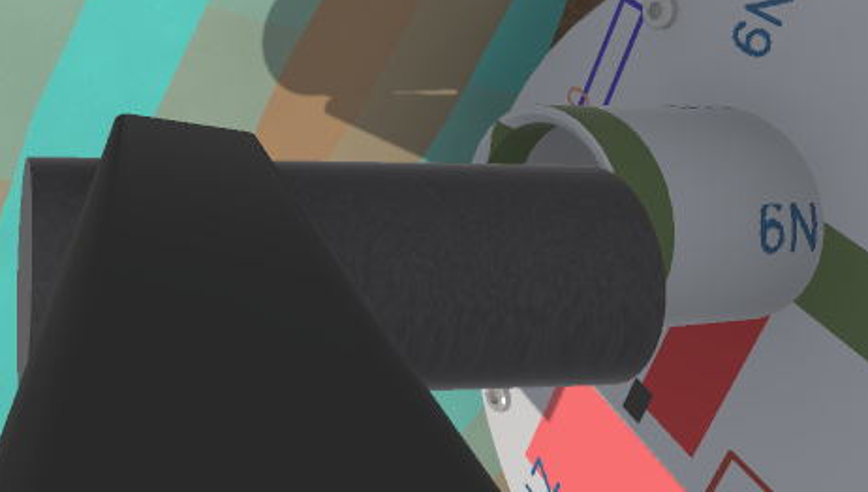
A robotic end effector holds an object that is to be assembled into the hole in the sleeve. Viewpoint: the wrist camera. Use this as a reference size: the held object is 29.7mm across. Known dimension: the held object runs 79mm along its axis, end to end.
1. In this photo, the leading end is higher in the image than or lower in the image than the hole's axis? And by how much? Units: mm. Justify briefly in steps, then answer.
Leading end at (592, 272), hole at (535, 218)
Gap along the axis ≈ 3.4 mm
Pushed straight in, it lands at (611, 271)
Its miss has a component of 56.4 px toward the bottom of the picture
Scale that way ≈ 6.95 px/mm
Offset = 56.4 / 6.95 = 8.1 mm
Answer: lower, 8.1 mm
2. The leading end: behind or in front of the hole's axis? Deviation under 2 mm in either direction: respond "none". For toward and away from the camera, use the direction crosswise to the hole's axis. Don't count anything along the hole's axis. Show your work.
Leading end at (592, 272), hole at (535, 218)
Gap along the axis ≈ 3.4 mm
Pushed straight in, it lands at (611, 271)
Its miss has a component of 67.4 px toward the viewer
Scale that way ≈ 4.86 px/mm
Offset = 67.4 / 4.86 = 13.9 mm
Answer: in front
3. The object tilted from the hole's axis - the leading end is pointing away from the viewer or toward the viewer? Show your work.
If it were straight, the object would be seen about 47° from end-on
It's seen about 56° from end-on
Its back end leans 56 - 47 = 9° away from the viewer, so its leading end points toward the viewer
Answer: toward
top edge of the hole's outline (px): (522, 123)
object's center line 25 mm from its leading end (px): (425, 273)
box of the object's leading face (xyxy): [532, 165, 665, 384]
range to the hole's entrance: 16.6 cm
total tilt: 9°
